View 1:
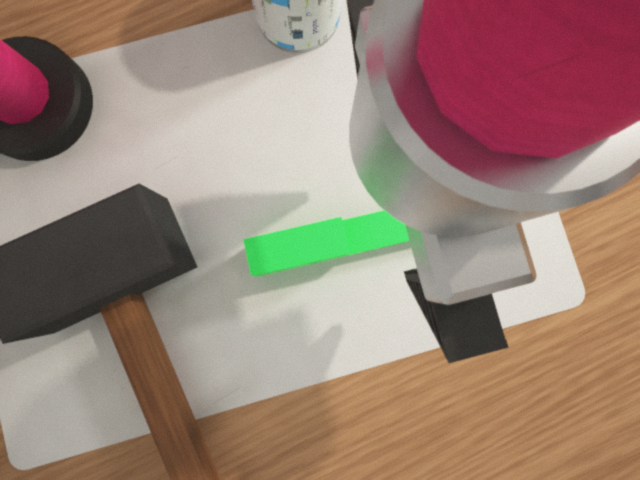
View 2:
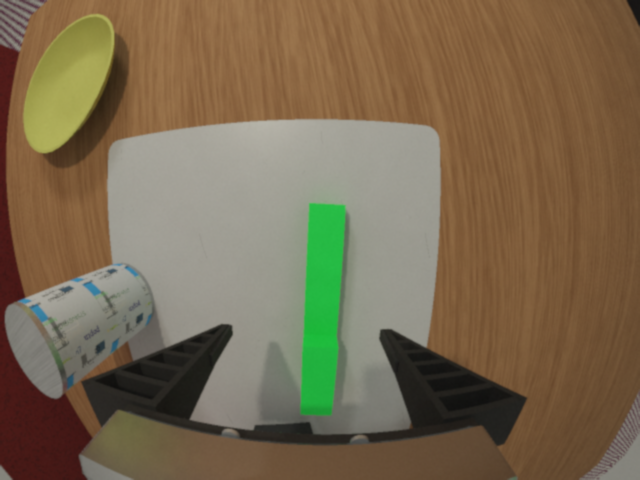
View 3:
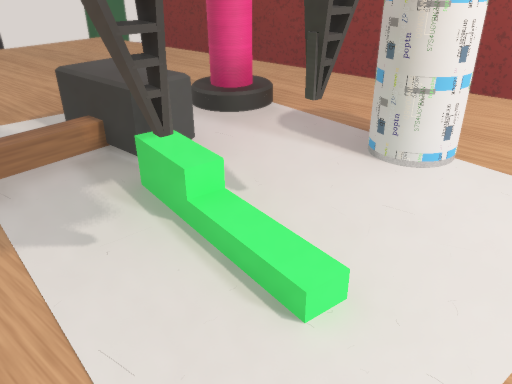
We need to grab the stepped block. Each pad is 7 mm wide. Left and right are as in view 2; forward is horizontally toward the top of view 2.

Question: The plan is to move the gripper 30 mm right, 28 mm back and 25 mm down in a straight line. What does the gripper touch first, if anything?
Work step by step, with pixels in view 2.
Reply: Path of the gripper's tip: (305, 334) to (351, 352)
Height above the table: 68 mm to 43 mm
Nothing is in the way.
Answer: Nothing
